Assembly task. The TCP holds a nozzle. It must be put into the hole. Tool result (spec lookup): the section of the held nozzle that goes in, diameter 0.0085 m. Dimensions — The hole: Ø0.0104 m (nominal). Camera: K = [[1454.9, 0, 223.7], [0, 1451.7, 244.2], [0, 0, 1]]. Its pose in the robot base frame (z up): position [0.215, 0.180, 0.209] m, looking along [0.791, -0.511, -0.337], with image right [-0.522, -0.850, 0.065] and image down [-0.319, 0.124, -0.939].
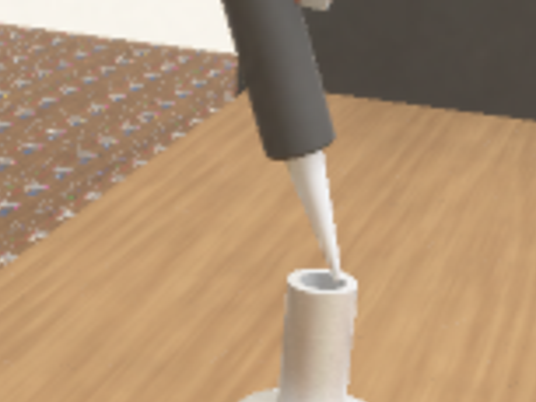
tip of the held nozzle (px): (337, 279)
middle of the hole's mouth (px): (322, 281)
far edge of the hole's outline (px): (323, 272)
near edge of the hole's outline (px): (321, 289)
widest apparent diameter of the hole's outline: 48 px
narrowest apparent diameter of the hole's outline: 17 px
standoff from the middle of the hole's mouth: 2.2 mm
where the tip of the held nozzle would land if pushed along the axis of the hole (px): (337, 288)

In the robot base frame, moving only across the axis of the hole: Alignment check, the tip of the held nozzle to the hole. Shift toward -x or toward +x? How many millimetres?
4.8 mm +x

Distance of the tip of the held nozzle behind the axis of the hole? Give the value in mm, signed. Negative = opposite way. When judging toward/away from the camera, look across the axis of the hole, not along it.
-3.6

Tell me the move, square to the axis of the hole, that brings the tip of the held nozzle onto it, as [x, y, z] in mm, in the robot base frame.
[4.8, 0.3, 0.0]

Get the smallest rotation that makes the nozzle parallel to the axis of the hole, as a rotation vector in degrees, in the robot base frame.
[15, -14, 0]

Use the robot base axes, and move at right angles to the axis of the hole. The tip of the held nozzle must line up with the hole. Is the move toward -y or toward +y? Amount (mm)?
0.3 mm +y

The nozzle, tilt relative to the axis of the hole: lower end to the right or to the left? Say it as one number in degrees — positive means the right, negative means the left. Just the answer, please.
20

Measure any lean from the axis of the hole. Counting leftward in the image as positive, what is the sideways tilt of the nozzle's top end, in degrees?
20°

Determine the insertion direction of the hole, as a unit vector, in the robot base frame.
[0.00, 0.00, -1.00]

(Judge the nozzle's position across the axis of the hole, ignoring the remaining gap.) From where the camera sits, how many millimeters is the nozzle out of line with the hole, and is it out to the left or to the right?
3.2 mm, to the right

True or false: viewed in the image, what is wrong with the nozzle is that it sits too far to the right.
True
